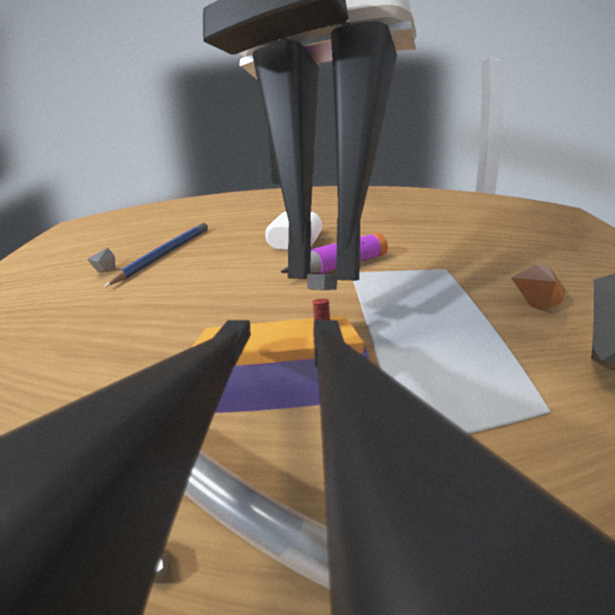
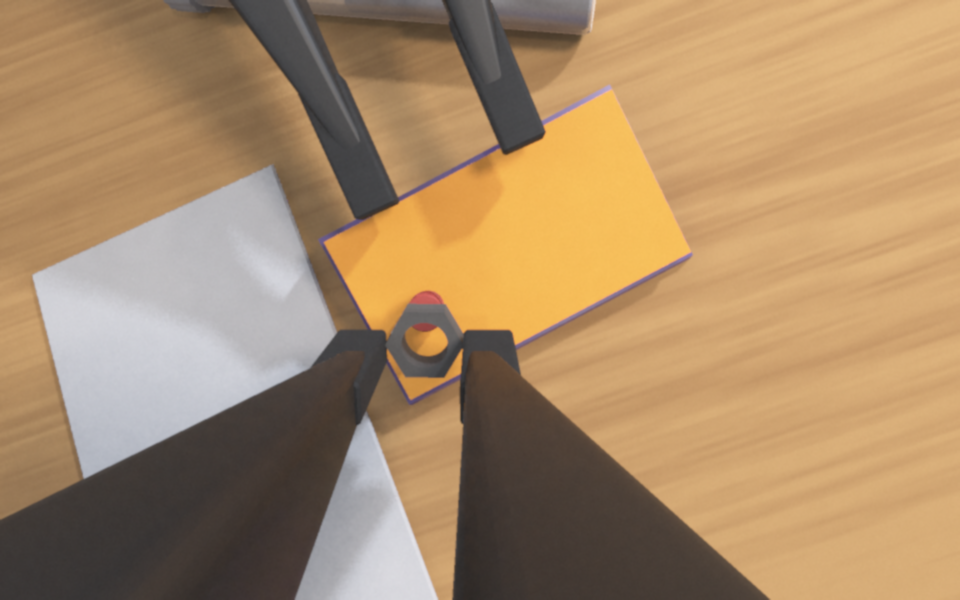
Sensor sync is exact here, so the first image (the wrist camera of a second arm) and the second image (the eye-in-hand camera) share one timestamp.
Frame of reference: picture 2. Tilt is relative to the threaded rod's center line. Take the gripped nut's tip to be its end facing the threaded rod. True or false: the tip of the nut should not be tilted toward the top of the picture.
True
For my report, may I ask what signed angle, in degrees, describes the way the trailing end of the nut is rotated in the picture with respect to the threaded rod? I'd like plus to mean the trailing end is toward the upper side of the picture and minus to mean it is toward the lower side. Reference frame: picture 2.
-9°
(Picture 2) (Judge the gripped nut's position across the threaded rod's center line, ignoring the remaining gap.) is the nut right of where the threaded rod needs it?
yes
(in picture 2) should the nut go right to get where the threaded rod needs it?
no
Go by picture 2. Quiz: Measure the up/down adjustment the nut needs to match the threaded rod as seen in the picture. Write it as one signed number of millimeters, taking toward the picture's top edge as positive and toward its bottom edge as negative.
+3.8 mm
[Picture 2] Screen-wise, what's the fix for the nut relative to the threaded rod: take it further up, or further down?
Take it further up on the screen.
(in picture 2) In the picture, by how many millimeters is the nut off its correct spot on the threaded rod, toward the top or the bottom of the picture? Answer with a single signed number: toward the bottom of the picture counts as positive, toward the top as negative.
+3.8 mm
